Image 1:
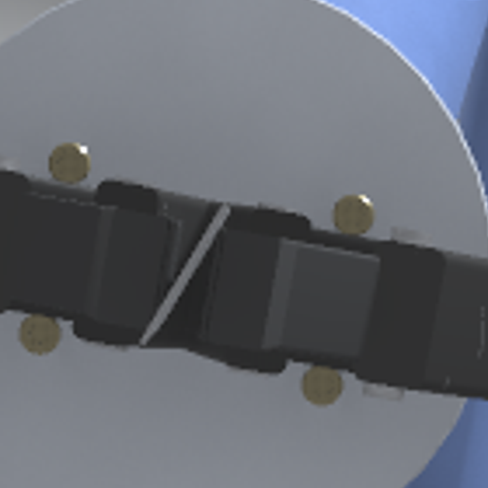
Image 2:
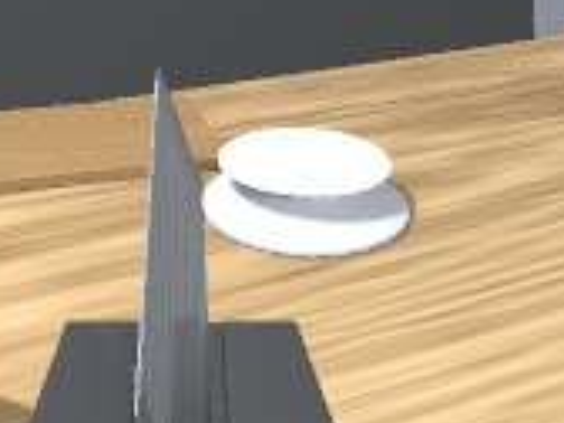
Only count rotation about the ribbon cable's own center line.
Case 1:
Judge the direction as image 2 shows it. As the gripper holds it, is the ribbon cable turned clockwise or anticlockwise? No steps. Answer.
anticlockwise

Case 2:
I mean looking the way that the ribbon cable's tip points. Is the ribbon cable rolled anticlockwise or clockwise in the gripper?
anticlockwise

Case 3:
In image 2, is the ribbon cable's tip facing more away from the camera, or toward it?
away

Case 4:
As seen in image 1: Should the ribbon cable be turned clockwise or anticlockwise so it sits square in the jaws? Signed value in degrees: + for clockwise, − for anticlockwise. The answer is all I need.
-21
